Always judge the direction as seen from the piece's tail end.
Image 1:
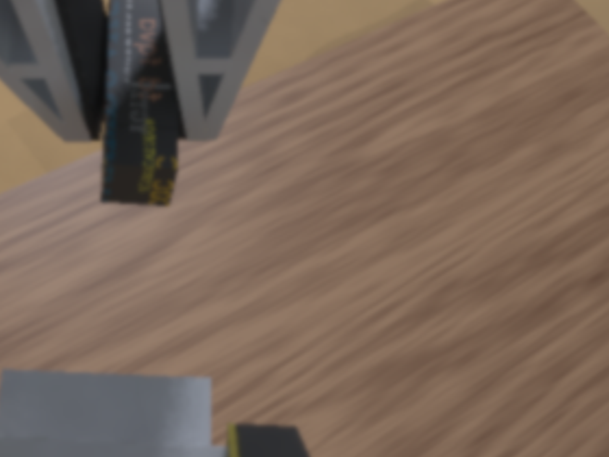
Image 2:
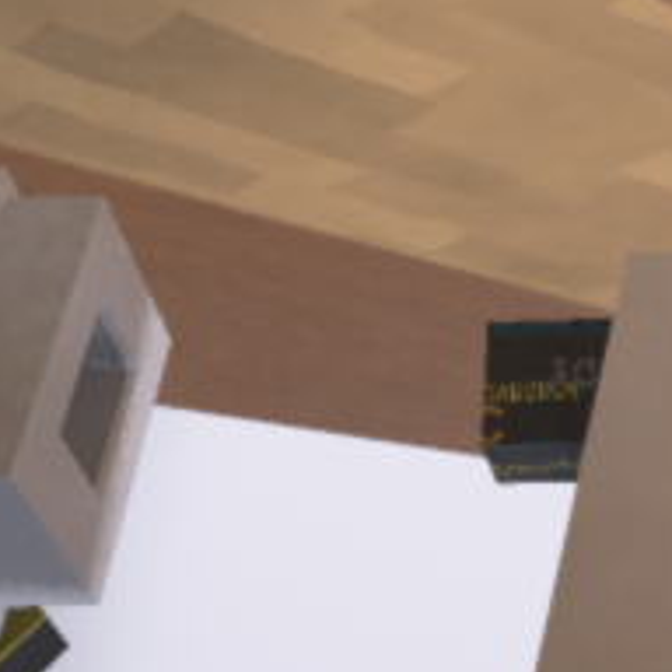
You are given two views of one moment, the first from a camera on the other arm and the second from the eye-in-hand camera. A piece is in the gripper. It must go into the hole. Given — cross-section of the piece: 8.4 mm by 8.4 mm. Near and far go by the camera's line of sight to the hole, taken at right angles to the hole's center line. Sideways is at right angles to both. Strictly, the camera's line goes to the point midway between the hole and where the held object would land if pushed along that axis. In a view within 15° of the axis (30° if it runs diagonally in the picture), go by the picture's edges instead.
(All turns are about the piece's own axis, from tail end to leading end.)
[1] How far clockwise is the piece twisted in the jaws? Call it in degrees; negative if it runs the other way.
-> -12
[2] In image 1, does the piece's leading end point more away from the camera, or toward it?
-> Toward
